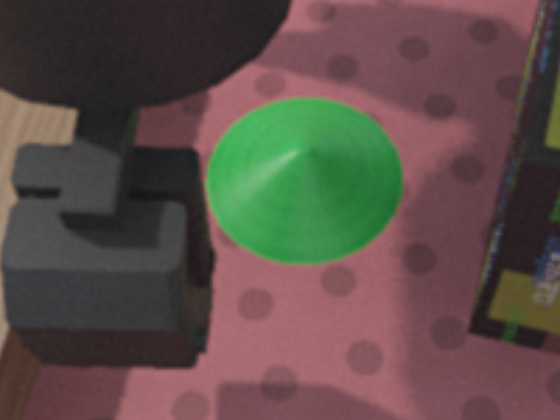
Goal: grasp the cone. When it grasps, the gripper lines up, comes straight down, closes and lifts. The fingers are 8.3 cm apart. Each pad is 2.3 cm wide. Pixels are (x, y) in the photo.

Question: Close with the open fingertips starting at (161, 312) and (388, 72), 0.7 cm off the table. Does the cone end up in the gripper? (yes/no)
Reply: no
